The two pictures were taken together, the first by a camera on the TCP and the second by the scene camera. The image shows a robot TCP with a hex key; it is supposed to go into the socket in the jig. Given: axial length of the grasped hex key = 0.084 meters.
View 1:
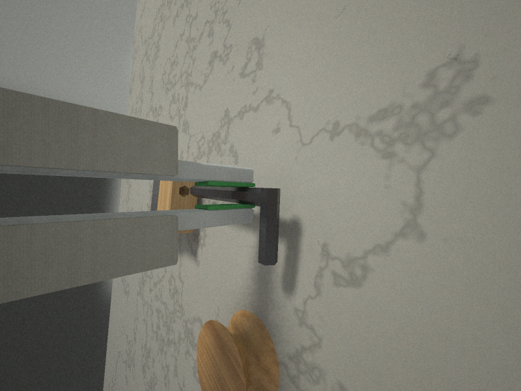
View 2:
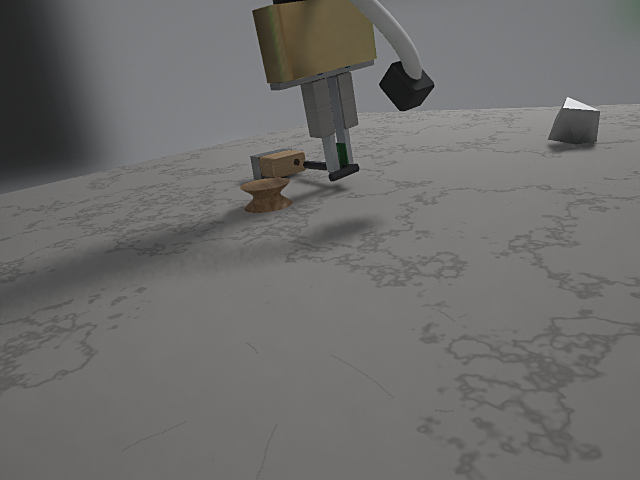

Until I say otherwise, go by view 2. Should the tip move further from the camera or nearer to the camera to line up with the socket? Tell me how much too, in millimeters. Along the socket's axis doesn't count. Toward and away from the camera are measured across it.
nearer, 1.0 mm
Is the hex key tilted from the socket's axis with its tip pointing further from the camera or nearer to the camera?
further
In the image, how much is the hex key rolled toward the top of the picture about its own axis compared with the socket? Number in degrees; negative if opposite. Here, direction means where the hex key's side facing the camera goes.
-5
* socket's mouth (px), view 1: (184, 191)
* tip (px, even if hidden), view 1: (194, 190)
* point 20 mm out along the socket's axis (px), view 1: (196, 191)
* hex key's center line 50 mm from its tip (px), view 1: (233, 194)
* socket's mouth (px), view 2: (296, 162)
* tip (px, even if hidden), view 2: (305, 164)
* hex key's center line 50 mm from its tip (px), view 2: (334, 167)
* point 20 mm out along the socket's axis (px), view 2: (307, 163)
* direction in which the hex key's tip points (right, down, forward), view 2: [-0.60, -0.17, 0.78]
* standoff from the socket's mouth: 15.1 mm
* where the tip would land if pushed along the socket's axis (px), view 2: (297, 163)
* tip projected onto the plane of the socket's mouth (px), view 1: (186, 190)
